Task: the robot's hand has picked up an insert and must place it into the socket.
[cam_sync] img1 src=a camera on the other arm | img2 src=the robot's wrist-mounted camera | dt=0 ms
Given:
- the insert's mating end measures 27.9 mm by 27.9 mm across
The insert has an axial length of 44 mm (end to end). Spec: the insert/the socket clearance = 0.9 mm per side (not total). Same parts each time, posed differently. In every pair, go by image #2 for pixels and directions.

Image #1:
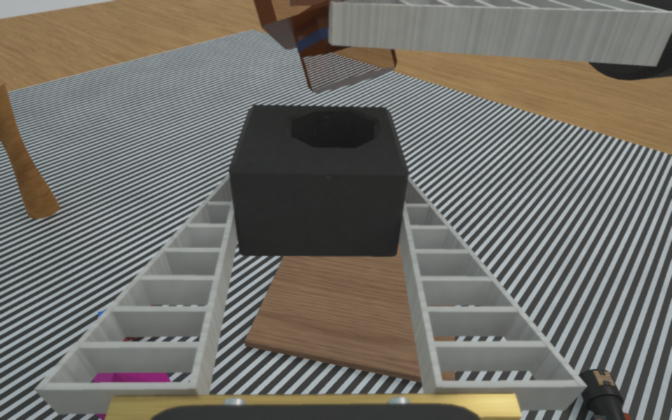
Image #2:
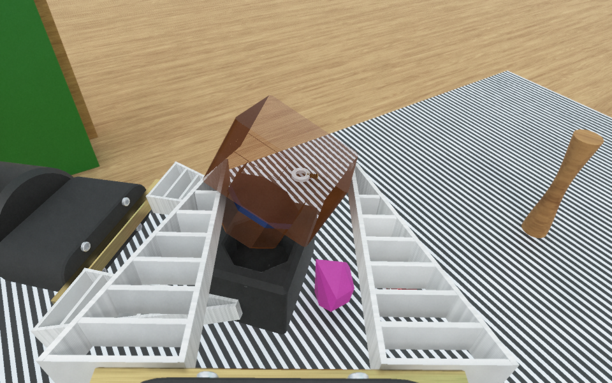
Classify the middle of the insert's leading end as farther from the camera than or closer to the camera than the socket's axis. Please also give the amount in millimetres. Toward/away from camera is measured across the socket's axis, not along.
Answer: Closer, 4.6 mm
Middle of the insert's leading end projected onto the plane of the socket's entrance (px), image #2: (250, 250)

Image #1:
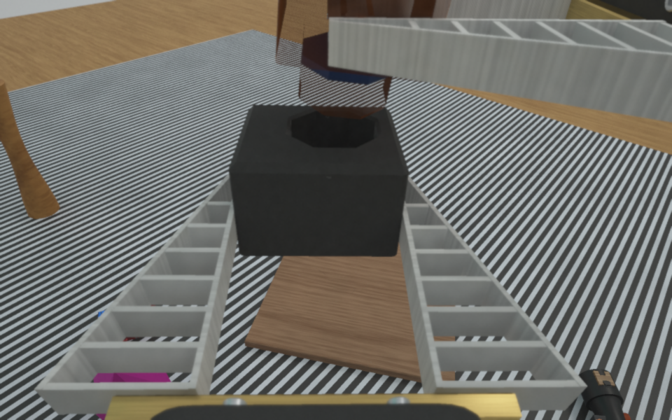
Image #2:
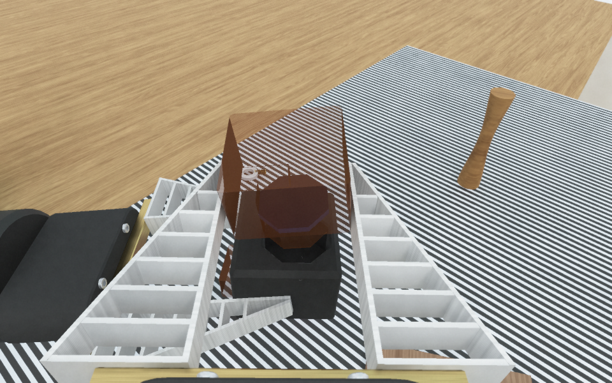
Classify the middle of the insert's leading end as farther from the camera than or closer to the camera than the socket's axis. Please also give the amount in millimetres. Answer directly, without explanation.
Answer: Closer, 2.2 mm
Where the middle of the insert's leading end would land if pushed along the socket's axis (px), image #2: (296, 238)

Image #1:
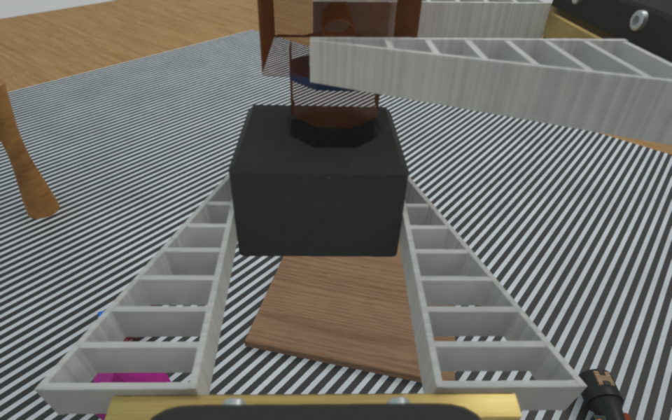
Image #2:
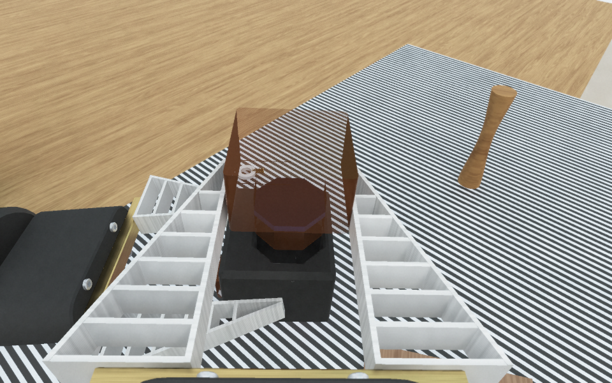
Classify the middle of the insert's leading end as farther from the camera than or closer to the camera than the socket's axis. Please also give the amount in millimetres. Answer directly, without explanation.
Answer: 0.0 mm
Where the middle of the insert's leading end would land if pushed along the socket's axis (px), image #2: (289, 234)

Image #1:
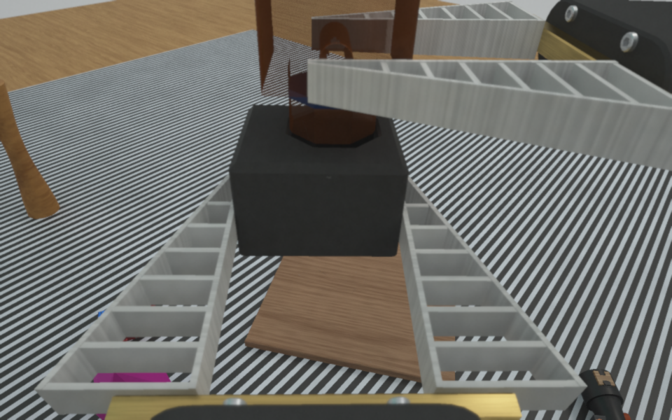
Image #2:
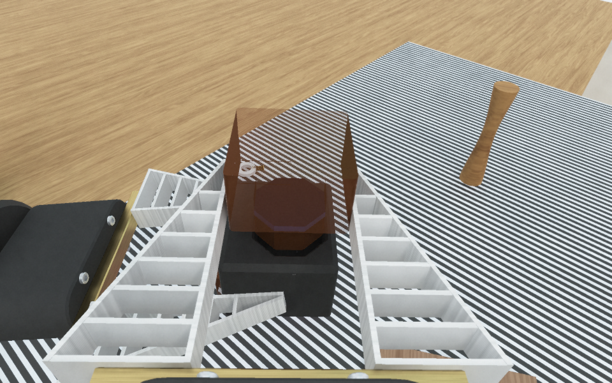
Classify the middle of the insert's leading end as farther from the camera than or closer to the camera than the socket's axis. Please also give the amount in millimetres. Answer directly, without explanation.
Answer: Farther, 0.6 mm
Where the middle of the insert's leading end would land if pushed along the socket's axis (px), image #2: (289, 226)
